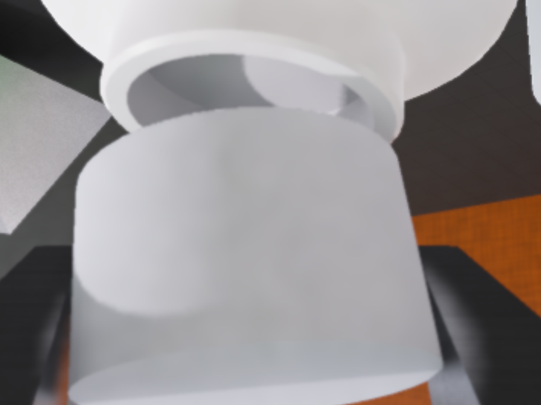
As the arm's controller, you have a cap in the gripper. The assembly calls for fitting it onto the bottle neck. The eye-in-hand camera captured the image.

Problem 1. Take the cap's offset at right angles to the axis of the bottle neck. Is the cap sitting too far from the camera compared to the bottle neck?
Yes
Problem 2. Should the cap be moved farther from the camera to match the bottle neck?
No
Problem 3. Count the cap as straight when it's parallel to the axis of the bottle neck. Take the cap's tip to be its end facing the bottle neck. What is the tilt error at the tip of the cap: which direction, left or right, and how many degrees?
Left, 11°
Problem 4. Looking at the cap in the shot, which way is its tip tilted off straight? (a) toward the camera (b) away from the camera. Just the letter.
b
